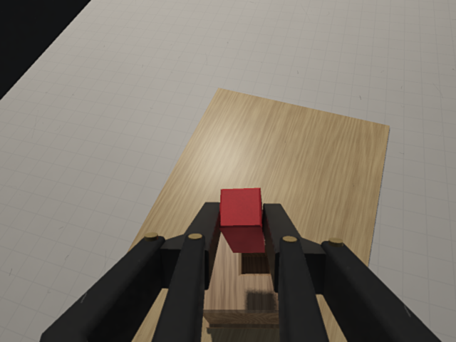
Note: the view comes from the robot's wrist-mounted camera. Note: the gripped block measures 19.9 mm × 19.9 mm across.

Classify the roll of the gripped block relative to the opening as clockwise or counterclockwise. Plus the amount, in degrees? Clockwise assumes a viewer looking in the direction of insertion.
1° clockwise

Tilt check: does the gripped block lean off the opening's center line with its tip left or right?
Right

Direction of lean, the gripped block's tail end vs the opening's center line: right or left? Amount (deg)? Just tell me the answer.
3° left

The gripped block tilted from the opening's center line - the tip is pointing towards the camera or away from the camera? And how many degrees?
8° away

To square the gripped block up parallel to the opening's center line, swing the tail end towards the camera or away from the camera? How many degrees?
8° away

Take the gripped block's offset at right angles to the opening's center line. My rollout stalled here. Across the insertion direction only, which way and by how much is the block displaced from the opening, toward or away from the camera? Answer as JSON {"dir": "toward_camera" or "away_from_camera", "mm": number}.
{"dir": "toward_camera", "mm": 2.1}
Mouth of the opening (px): (255, 258)
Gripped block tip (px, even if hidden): (248, 237)
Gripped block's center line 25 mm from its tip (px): (245, 225)
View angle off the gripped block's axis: 16°
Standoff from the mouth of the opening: 45.6 mm
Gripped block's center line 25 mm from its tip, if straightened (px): (247, 219)
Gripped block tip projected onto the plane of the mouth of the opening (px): (250, 261)
